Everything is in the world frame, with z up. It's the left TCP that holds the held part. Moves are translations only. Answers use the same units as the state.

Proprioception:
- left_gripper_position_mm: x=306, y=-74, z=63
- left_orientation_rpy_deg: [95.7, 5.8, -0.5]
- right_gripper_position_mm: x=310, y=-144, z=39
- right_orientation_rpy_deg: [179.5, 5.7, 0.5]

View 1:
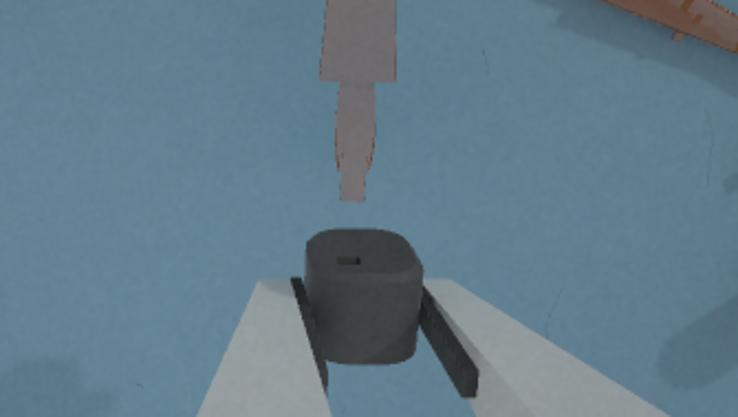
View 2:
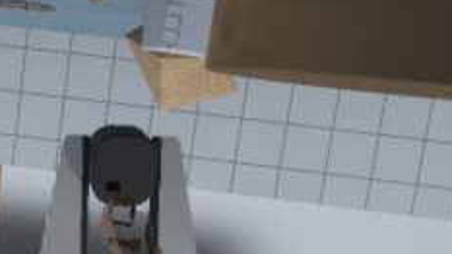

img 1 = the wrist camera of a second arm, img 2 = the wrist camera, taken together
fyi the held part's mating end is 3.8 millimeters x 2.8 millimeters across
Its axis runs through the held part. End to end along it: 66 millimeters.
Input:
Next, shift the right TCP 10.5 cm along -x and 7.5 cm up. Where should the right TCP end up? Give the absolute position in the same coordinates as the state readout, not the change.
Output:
x=205, y=-144, z=114
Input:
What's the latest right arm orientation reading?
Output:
[179.5, 5.7, 0.5]
